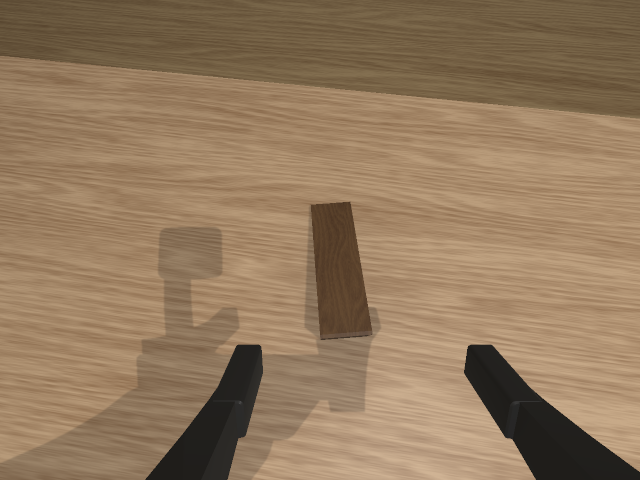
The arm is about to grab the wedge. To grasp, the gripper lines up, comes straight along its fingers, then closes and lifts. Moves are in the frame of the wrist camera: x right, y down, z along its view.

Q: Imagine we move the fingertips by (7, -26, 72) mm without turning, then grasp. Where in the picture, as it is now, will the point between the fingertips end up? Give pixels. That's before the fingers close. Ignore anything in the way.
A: (357, 270)

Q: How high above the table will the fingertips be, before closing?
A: 17 mm

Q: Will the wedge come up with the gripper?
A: Yes.

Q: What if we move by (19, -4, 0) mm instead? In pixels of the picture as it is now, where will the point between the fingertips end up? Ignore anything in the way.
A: (415, 349)
